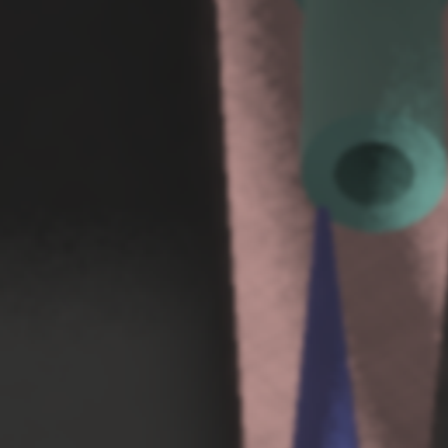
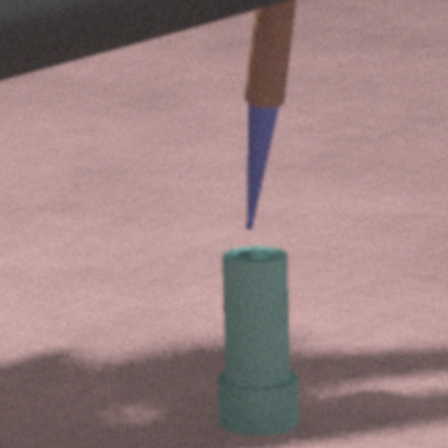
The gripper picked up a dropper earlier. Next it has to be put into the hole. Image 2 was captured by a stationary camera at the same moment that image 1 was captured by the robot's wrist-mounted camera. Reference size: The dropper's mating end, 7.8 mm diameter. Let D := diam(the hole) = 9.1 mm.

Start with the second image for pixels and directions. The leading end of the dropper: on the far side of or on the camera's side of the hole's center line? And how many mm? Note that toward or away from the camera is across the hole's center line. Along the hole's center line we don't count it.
6 mm to the camera's side
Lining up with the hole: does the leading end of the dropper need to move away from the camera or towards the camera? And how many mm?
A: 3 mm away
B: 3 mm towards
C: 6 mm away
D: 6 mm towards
C
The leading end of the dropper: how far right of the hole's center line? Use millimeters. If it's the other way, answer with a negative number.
-1
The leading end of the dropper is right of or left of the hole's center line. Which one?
Left
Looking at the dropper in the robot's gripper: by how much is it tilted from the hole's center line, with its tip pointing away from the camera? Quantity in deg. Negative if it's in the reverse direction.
-3
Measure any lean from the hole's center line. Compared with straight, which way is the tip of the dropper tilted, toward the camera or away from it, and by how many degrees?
Toward the camera, 3°
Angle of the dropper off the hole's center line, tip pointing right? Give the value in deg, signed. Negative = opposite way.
-8
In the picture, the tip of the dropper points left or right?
left
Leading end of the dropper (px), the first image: [322, 210]
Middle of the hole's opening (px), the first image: [374, 175]
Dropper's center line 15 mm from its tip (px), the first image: [324, 334]
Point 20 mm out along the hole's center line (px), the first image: [375, 315]
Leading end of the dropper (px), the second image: [249, 229]
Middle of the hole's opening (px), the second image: [254, 254]
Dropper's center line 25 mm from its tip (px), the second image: [260, 132]
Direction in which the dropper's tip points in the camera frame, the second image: [-0.09, 0.97, 0.22]
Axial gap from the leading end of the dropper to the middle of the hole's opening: 8 mm
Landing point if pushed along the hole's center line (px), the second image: [249, 261]
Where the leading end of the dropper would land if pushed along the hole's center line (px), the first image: [323, 153]
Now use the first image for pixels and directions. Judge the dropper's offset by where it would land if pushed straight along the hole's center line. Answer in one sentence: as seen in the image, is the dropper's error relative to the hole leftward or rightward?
Its error is leftward.
